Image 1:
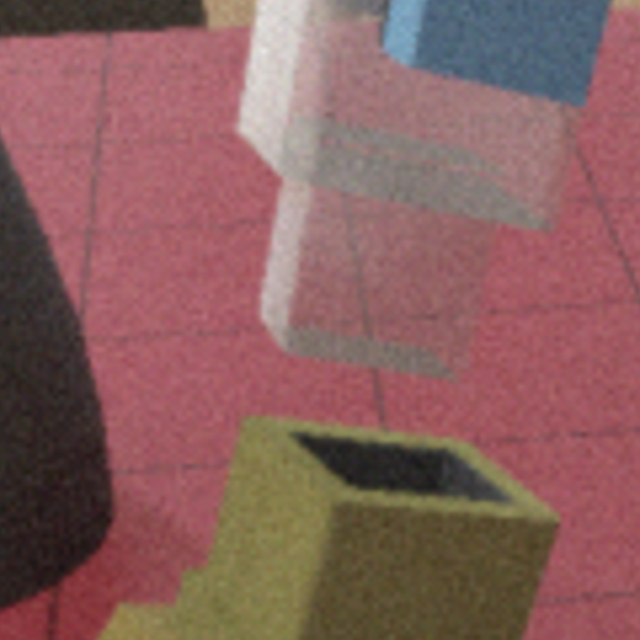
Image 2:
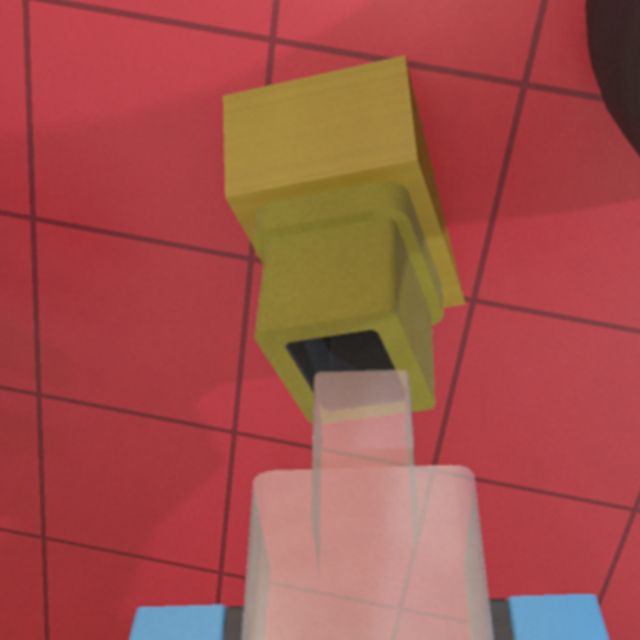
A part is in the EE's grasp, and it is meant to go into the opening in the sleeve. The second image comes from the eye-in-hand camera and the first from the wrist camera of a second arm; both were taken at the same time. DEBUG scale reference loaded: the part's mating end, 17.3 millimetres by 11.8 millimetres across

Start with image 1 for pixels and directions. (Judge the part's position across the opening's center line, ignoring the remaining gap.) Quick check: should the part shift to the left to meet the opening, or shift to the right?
It should shift to the right.

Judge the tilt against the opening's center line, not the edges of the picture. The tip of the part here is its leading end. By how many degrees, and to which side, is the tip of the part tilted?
4° to the right

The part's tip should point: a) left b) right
a
